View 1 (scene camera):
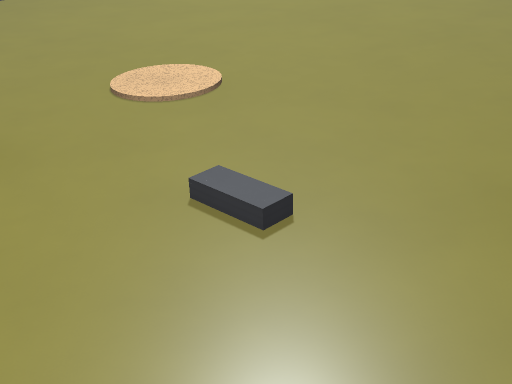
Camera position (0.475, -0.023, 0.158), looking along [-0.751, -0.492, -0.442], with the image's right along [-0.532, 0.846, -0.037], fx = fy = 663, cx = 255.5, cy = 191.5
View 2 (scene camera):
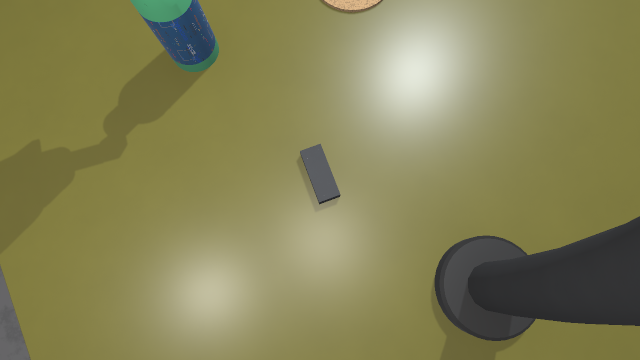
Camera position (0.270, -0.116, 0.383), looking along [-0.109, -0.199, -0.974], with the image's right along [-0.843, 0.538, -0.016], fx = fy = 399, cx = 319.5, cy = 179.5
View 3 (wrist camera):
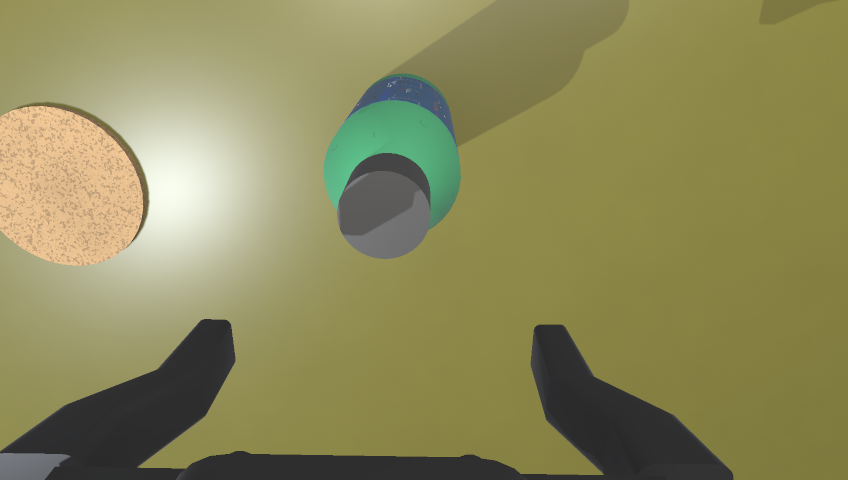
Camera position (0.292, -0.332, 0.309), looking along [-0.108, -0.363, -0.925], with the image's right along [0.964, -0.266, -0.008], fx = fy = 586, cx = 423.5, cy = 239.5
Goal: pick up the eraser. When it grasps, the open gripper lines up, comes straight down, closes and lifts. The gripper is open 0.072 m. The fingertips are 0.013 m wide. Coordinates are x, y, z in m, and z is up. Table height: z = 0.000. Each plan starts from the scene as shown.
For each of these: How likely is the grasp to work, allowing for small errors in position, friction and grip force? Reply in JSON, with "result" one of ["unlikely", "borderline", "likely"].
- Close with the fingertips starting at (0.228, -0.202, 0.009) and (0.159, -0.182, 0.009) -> {"result": "unlikely"}
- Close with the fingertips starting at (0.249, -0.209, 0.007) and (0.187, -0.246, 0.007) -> {"result": "unlikely"}
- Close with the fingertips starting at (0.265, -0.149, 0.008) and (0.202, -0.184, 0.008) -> {"result": "unlikely"}
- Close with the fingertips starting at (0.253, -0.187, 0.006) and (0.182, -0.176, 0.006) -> {"result": "likely"}
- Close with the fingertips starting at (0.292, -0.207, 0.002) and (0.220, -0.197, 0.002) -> {"result": "unlikely"}
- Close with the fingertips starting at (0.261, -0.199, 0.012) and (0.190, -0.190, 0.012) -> {"result": "borderline"}
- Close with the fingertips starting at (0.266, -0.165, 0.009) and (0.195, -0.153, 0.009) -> {"result": "unlikely"}
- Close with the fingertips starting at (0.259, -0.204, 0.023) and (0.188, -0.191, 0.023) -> {"result": "unlikely"}
